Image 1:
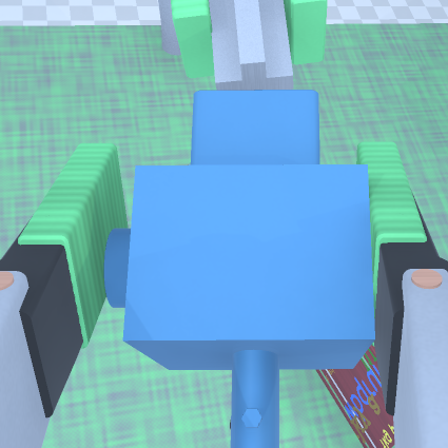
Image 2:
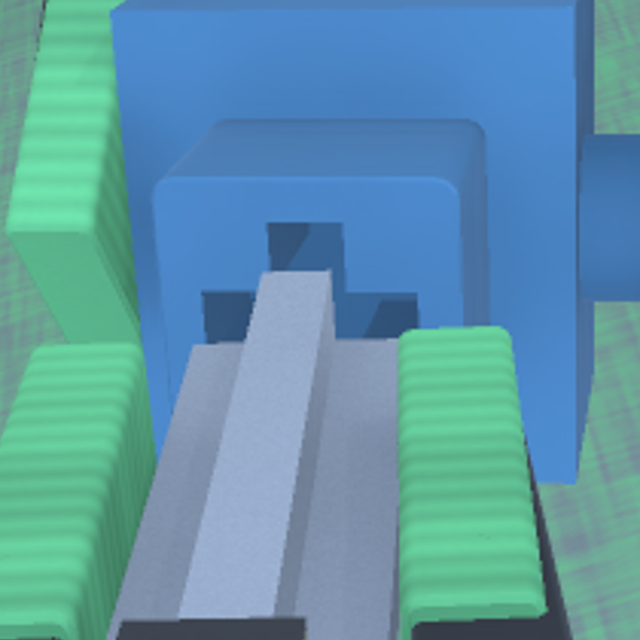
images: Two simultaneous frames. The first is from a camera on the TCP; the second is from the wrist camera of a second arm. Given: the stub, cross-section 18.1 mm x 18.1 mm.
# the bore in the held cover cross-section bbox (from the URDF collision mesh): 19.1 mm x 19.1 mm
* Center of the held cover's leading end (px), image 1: [258, 117]
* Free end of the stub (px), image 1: [255, 86]
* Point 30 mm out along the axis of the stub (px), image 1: [267, 201]
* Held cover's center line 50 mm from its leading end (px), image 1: [256, 336]
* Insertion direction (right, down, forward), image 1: [-0.11, -0.91, 0.40]
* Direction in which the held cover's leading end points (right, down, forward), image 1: [-0.01, -0.95, 0.32]
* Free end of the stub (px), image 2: [304, 372]
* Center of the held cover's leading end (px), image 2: [311, 328]
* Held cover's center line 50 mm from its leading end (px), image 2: [393, 180]
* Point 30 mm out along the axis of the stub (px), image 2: [327, 239]
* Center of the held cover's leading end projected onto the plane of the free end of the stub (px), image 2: [303, 371]
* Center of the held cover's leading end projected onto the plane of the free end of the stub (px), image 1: [255, 85]

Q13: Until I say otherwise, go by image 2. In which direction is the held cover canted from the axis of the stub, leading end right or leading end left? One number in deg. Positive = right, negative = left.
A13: -7

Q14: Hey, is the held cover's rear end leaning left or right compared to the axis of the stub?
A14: Right

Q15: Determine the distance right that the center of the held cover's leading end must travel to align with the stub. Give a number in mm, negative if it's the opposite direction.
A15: 0

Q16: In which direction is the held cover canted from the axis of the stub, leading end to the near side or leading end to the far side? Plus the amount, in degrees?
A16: Near side, 4°

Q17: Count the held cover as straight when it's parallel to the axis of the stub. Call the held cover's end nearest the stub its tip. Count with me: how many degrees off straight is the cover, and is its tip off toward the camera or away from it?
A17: 4 degrees, toward the camera.
